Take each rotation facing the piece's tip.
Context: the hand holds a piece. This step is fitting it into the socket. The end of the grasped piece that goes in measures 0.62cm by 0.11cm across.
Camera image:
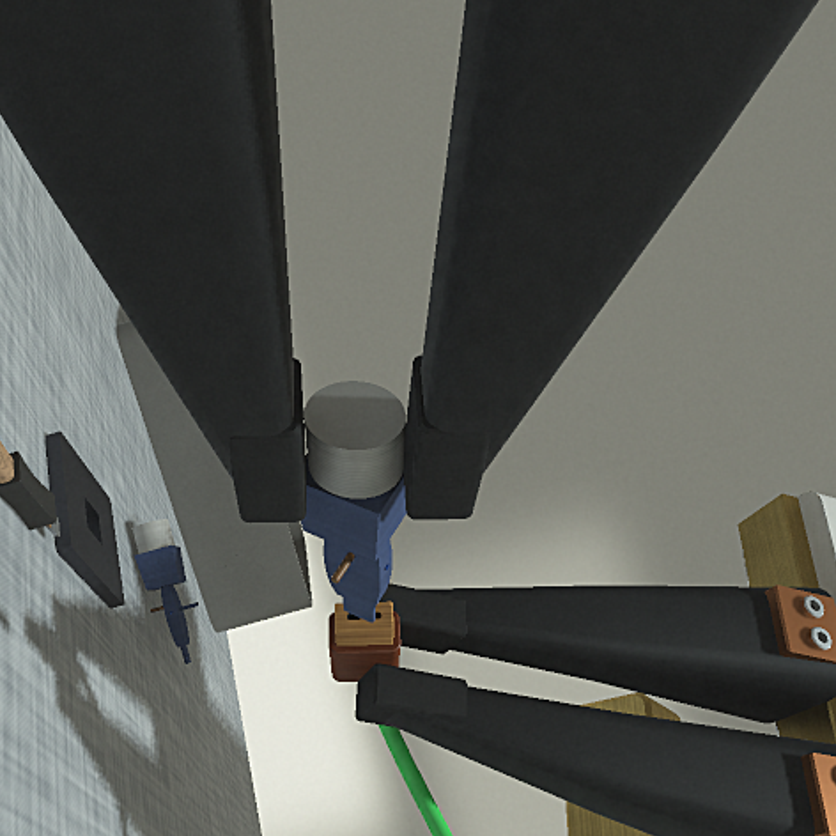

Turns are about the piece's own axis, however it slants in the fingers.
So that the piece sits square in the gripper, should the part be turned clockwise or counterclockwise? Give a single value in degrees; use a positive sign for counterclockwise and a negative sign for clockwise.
-30
